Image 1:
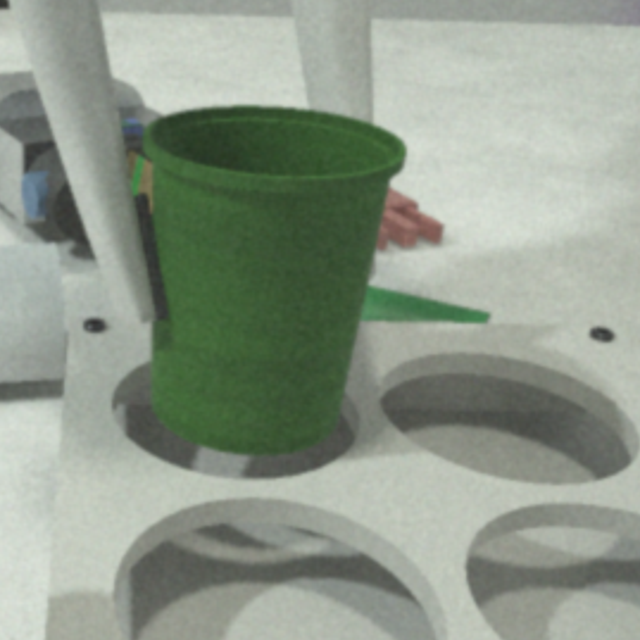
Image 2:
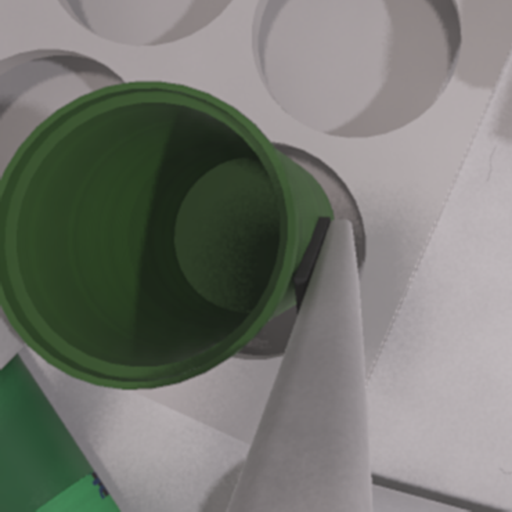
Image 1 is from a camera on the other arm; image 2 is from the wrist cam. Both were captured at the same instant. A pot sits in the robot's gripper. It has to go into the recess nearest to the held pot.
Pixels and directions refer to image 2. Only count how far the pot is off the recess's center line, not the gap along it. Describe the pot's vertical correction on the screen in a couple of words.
Move it down
